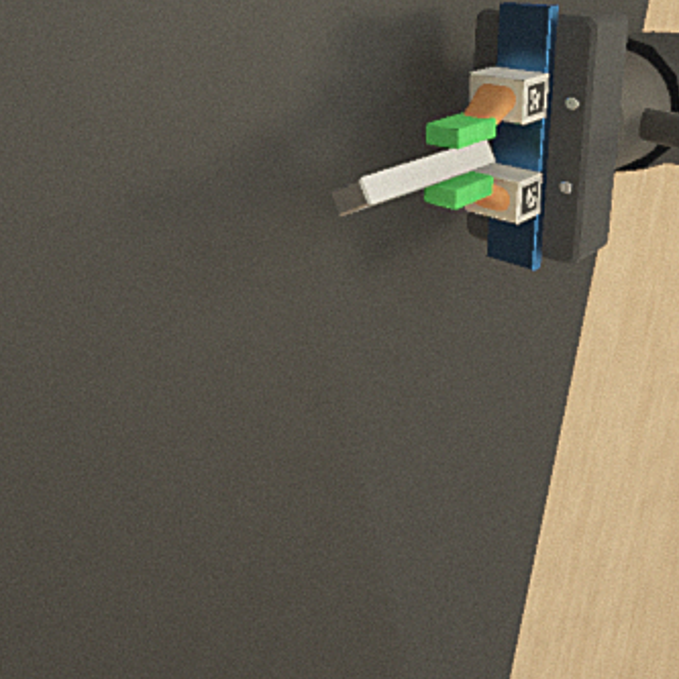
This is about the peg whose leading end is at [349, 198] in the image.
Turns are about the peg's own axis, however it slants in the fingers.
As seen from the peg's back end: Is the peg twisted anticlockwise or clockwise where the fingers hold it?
clockwise
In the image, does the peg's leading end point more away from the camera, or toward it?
toward
